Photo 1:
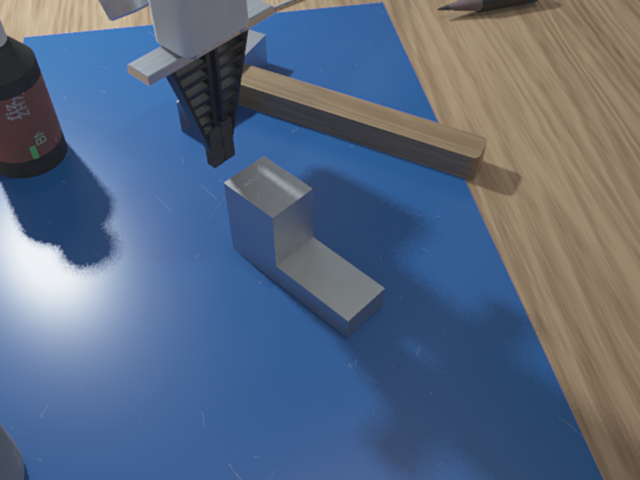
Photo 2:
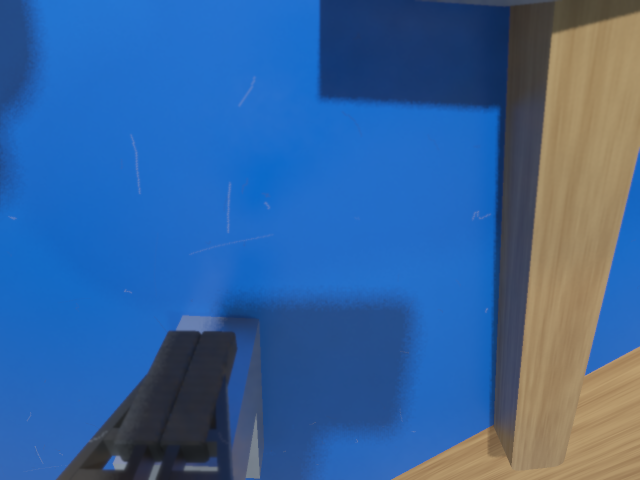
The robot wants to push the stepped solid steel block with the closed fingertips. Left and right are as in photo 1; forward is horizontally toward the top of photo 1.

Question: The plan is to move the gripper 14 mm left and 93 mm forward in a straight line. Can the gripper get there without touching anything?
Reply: Yes
